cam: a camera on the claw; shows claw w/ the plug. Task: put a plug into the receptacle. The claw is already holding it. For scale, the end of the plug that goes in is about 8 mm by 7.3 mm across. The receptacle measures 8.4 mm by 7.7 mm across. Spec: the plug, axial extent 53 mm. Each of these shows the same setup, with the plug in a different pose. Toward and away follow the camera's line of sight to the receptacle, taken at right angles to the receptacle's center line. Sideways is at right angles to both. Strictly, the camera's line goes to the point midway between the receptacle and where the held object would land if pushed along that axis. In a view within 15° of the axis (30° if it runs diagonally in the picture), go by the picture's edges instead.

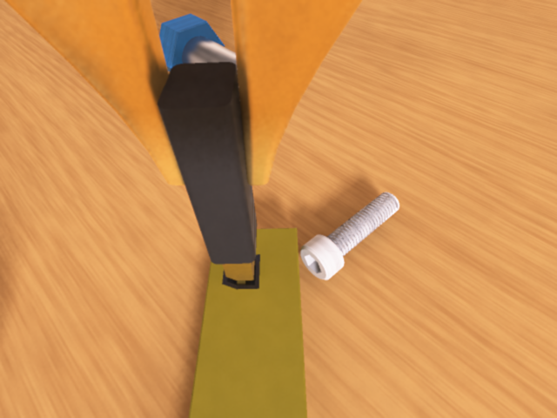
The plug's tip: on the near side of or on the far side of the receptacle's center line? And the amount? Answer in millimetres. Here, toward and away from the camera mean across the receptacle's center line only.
0.0 mm
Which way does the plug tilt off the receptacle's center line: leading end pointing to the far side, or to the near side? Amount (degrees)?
0 degrees
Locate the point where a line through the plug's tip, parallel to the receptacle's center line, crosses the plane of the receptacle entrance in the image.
(241, 271)

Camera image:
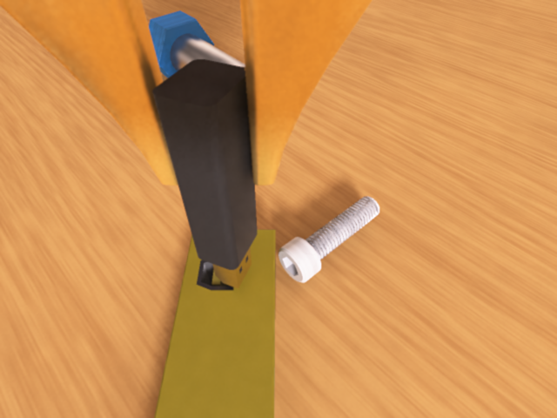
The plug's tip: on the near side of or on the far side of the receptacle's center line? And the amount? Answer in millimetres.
2.2 mm to the near side
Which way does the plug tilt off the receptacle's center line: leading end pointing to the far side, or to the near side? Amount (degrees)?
2 degrees to the near side
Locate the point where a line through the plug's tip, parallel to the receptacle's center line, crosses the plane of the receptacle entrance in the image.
(233, 275)

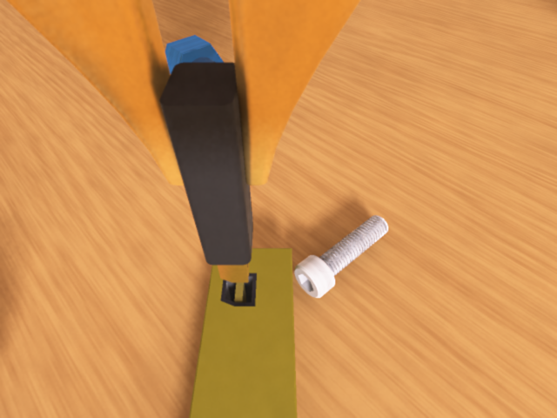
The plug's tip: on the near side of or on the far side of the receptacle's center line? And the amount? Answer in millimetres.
0.0 mm
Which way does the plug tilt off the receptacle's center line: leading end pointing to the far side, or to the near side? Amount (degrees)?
0 degrees
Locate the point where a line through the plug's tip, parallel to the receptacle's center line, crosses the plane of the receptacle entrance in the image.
(239, 289)

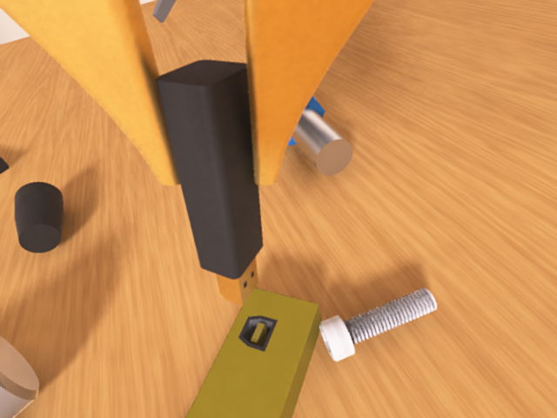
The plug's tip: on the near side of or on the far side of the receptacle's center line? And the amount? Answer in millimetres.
3.6 mm to the near side
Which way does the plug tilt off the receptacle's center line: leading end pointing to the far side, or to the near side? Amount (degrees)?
2 degrees to the near side
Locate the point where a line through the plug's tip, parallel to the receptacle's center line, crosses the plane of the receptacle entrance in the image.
(261, 340)

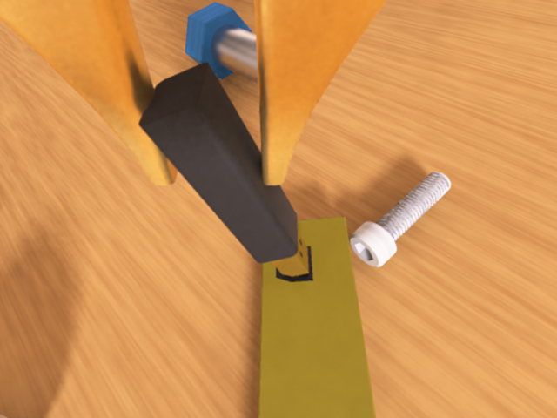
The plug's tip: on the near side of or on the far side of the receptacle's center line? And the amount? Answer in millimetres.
1.8 mm to the near side
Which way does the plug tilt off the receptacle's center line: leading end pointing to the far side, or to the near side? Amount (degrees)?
6 degrees to the near side
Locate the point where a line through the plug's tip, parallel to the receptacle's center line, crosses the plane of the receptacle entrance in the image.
(296, 269)

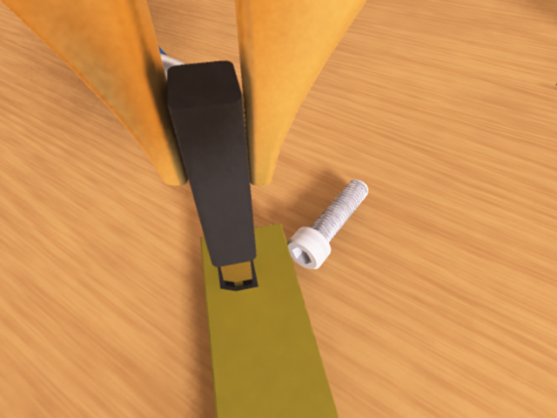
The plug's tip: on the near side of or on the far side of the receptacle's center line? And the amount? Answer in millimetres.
0.0 mm
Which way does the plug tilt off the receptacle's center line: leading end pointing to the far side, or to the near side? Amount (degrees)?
0 degrees
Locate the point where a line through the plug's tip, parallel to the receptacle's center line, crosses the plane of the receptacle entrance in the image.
(237, 273)

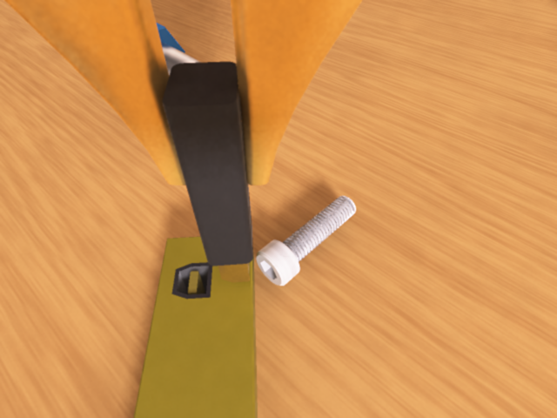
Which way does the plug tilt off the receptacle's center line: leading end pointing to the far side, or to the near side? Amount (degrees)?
0 degrees
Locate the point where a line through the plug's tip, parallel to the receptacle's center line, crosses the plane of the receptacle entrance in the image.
(236, 271)

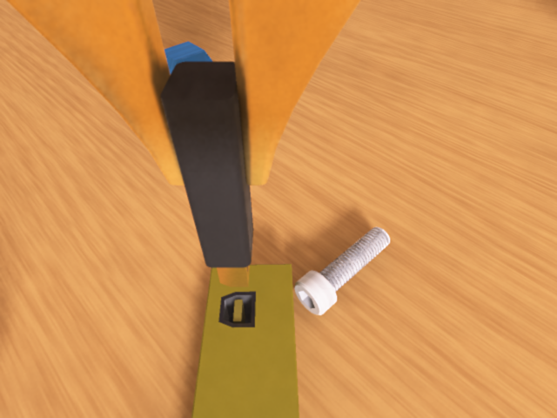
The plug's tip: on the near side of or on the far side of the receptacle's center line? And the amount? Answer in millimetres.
4.3 mm to the far side
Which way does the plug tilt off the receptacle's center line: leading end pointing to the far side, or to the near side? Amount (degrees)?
2 degrees to the near side
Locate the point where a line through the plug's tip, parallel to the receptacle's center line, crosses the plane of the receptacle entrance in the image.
(239, 294)
